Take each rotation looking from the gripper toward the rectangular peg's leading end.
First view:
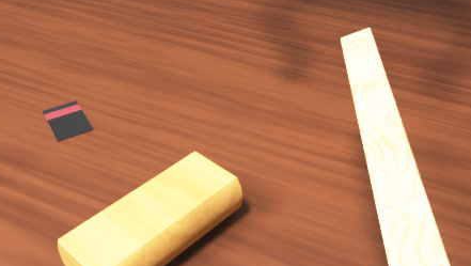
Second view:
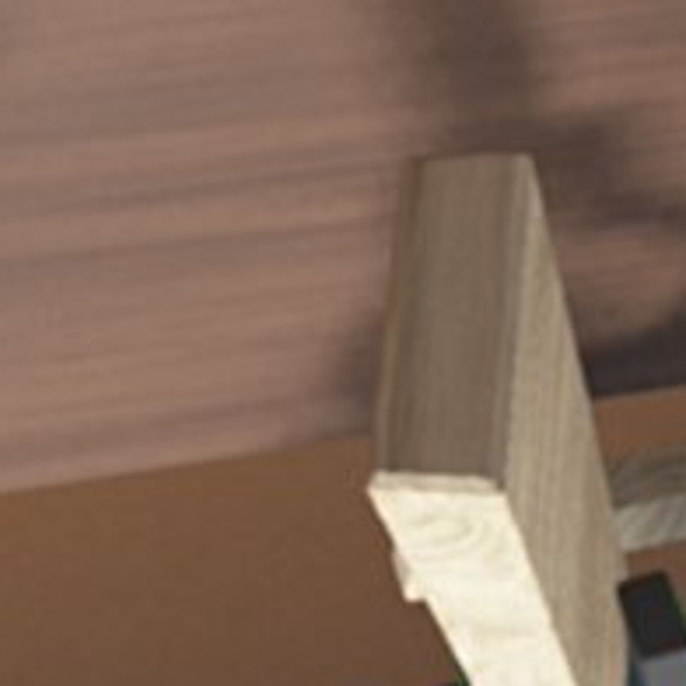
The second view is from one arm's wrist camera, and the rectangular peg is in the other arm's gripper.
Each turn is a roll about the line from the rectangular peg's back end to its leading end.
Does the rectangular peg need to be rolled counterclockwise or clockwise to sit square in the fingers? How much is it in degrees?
22 degrees clockwise

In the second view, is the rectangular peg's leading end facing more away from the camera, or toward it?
Toward

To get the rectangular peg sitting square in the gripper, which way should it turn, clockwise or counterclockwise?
Clockwise

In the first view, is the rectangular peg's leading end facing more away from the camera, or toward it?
Away
